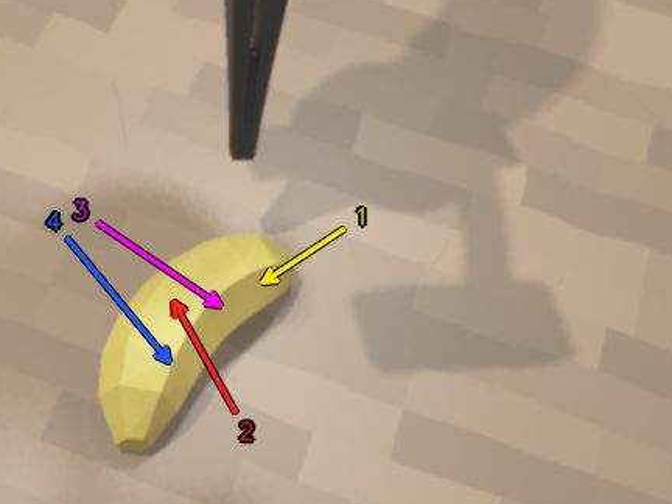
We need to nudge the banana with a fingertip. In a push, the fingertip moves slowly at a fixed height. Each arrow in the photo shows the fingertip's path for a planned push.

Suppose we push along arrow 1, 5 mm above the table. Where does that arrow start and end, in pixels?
From (343, 229) to (263, 282)

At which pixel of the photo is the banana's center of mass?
(188, 320)

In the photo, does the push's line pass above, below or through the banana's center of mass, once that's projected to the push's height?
Through it

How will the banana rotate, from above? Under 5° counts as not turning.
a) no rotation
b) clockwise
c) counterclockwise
a
